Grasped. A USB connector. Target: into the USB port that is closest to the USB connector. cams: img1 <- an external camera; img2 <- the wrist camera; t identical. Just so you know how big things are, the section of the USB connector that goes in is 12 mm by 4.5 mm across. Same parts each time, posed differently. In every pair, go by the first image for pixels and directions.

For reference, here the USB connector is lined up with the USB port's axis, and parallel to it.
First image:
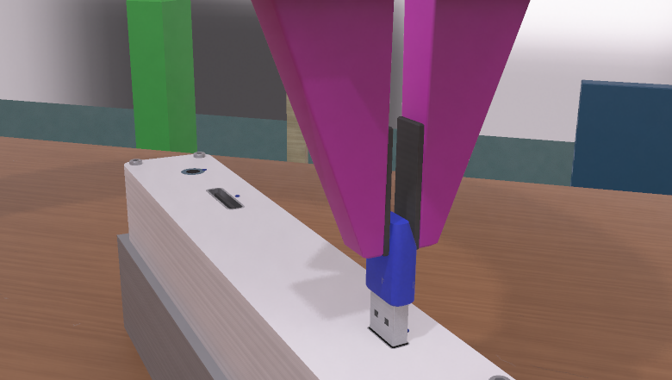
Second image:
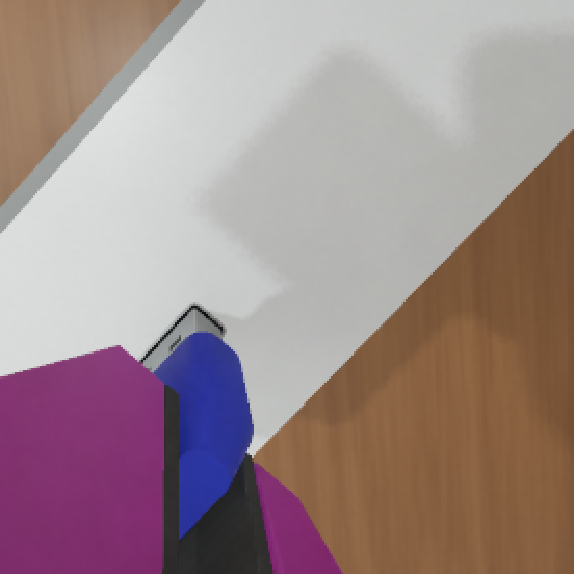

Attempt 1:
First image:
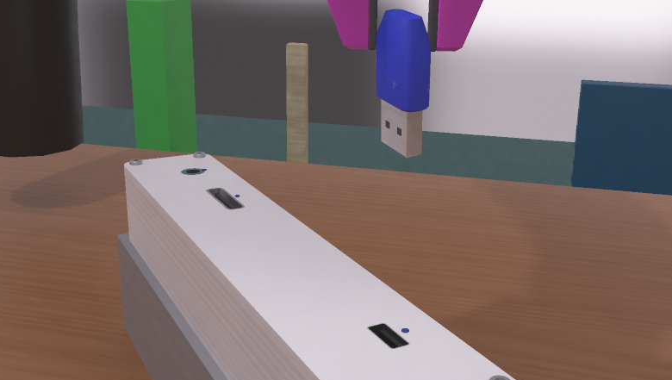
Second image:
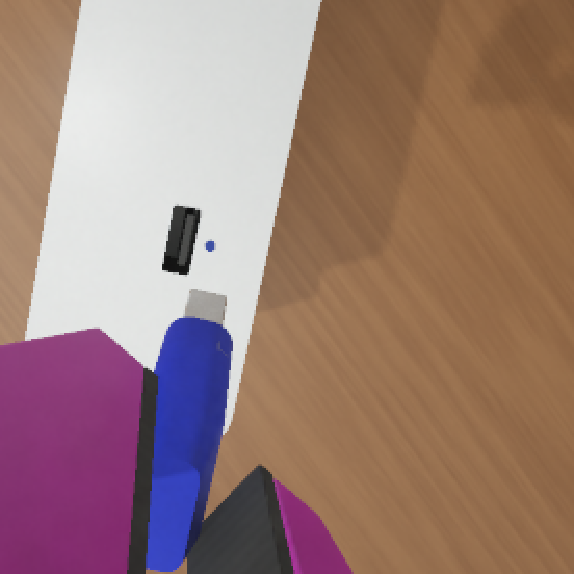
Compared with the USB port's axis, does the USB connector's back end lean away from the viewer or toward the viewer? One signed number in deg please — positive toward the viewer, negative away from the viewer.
9
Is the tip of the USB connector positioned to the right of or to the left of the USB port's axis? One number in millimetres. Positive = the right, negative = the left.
1.6
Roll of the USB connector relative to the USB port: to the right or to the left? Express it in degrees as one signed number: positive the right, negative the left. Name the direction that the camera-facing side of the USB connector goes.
0
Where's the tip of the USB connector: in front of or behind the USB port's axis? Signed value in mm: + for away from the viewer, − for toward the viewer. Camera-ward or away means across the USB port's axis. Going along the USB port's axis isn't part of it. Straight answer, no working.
1.3
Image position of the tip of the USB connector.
(400, 147)
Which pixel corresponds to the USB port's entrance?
(387, 335)
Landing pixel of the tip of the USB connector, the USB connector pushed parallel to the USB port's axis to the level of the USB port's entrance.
(394, 333)

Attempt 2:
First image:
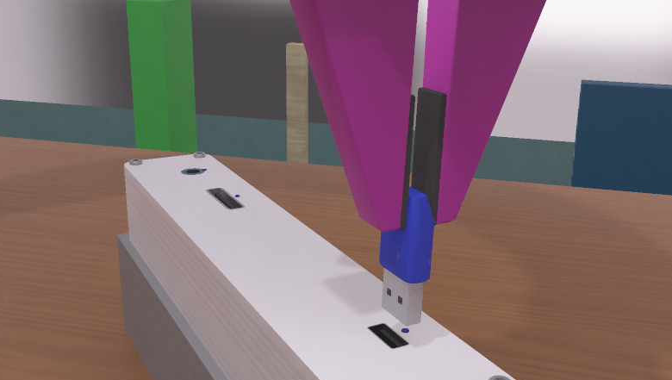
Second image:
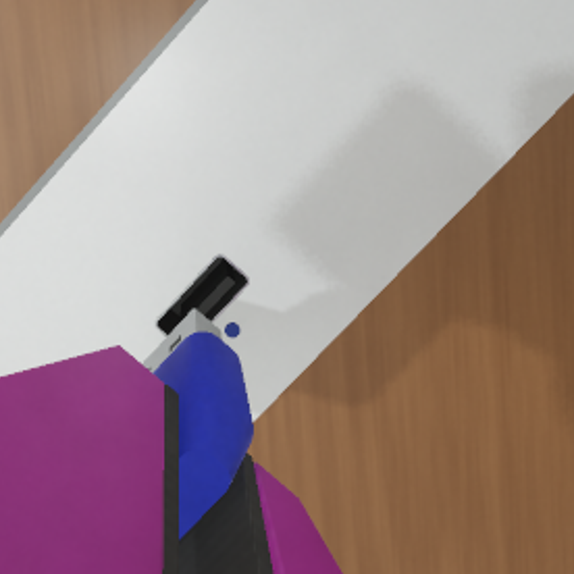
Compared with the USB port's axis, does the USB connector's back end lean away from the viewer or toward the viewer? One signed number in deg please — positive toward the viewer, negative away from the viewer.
-1
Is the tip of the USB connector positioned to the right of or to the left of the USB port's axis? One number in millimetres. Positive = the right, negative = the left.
3.1
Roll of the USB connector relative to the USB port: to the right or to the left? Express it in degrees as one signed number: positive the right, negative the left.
0
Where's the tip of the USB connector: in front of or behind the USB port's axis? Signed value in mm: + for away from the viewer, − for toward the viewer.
-4.2
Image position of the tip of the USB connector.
(400, 315)
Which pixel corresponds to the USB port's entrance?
(387, 335)
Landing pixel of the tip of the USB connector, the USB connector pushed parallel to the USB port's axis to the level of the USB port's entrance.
(399, 344)

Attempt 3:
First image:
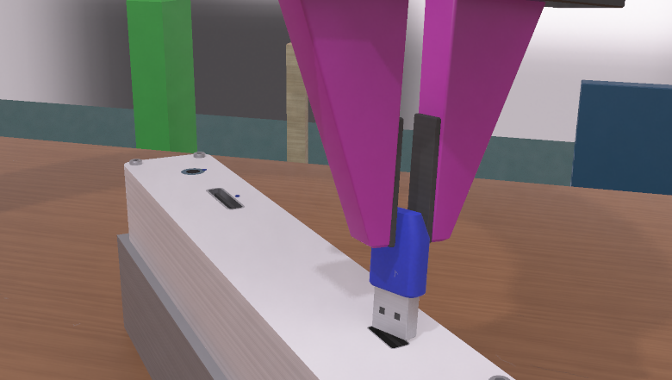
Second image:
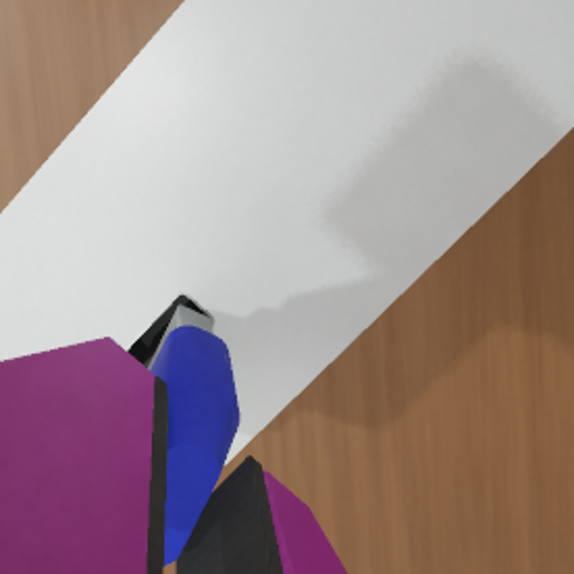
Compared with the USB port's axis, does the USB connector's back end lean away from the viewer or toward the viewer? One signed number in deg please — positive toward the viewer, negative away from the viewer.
-6
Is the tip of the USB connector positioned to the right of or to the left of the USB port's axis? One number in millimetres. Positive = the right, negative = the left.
1.5
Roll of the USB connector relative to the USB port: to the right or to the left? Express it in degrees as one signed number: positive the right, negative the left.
17
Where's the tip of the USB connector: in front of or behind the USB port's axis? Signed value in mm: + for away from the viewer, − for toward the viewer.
1.1
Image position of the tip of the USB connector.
(393, 331)
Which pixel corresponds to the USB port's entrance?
(387, 335)
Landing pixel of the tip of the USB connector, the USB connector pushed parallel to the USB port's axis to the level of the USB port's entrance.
(393, 334)

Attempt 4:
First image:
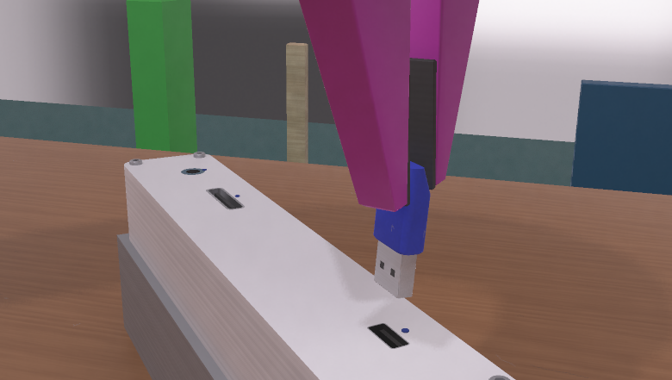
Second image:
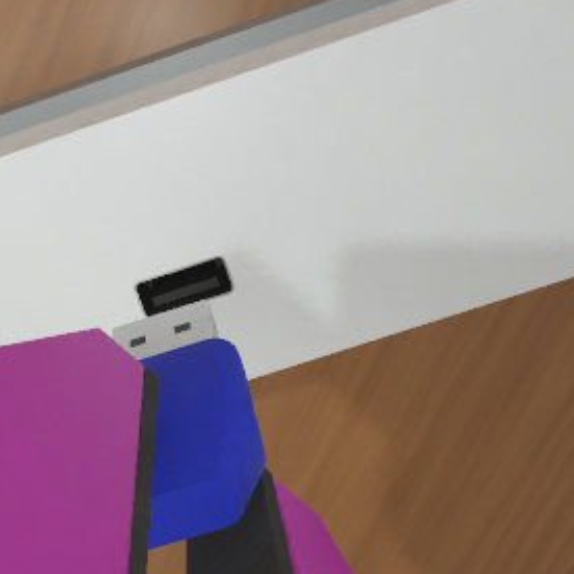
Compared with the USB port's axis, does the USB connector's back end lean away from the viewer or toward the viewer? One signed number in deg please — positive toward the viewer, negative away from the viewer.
-3
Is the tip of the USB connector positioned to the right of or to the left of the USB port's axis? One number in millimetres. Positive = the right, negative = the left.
0.8
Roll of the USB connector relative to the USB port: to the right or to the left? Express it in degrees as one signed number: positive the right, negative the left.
-1
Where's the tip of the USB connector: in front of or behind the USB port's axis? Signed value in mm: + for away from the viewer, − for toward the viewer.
-2.5
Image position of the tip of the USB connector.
(392, 288)
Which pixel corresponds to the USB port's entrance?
(387, 335)
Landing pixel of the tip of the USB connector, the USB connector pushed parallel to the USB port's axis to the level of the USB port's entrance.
(390, 340)
